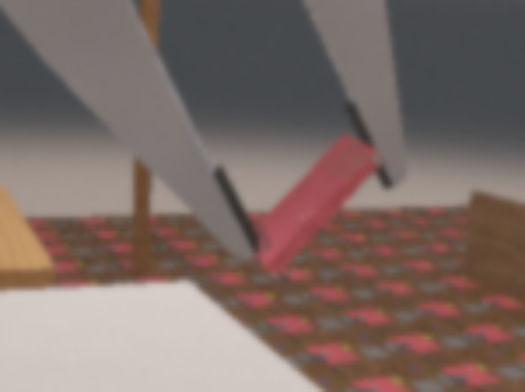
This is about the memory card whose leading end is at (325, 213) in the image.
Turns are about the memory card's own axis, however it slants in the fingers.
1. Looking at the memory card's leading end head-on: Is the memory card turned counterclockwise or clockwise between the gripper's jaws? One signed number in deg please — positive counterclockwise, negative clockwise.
+20

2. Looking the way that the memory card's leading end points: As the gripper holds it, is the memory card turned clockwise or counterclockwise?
clockwise
